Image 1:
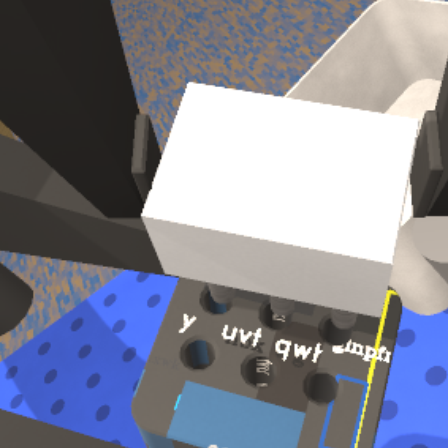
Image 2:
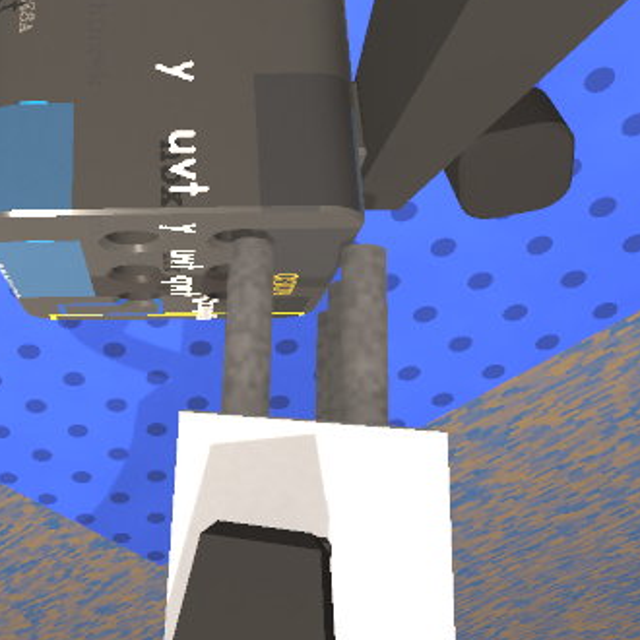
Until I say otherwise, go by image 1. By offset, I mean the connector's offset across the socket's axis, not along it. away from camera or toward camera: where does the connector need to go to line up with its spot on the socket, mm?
toward camera, 13 mm

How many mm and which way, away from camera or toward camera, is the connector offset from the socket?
13 mm away from the camera.

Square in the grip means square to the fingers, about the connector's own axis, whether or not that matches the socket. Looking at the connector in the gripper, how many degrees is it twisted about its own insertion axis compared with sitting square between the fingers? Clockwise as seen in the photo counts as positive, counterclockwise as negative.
13°

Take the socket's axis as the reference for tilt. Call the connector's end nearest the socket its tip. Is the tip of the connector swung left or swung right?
It's swung right.

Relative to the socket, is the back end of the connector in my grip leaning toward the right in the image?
No

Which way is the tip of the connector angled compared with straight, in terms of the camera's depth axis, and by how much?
Away from the camera, 4°

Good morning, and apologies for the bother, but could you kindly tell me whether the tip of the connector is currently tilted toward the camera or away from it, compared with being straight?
Away

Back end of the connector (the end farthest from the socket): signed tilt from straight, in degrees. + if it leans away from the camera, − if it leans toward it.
-4°

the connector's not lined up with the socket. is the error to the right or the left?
to the right

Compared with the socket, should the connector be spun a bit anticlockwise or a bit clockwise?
clockwise

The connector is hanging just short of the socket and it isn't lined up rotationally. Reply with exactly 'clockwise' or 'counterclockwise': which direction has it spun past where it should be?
counterclockwise
